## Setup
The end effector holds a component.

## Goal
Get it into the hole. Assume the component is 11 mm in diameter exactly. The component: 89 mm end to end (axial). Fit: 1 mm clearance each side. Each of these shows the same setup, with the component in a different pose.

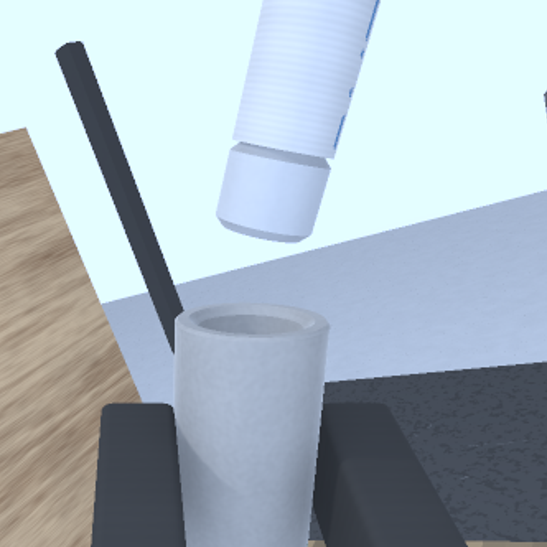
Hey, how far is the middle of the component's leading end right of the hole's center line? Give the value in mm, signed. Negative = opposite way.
0.6
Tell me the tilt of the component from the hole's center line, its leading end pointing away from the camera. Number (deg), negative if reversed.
3
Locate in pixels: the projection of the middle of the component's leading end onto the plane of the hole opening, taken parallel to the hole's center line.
(255, 322)

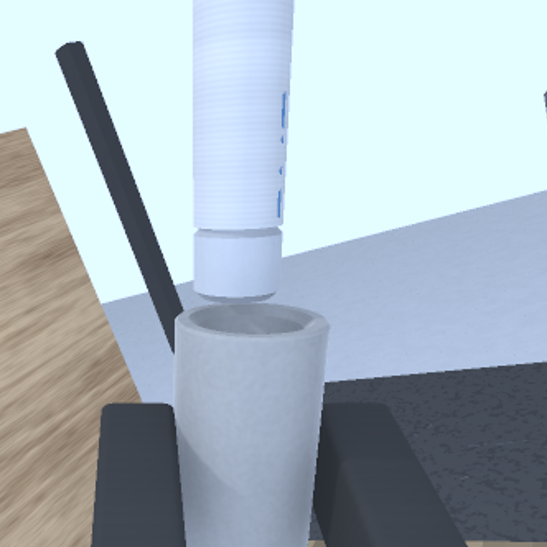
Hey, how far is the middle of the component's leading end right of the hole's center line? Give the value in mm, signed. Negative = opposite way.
-2.0
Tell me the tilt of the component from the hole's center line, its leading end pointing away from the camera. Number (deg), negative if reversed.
1
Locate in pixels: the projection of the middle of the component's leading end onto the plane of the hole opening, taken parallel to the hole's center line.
(235, 309)
